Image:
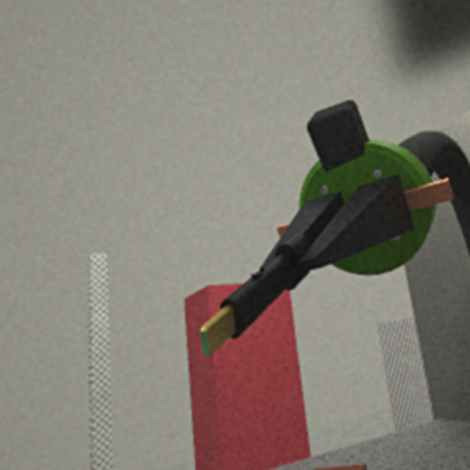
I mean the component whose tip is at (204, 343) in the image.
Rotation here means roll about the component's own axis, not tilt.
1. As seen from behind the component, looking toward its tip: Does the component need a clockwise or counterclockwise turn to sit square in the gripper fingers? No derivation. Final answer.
Clockwise
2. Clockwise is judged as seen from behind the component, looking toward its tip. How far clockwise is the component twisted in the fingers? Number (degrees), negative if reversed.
-17
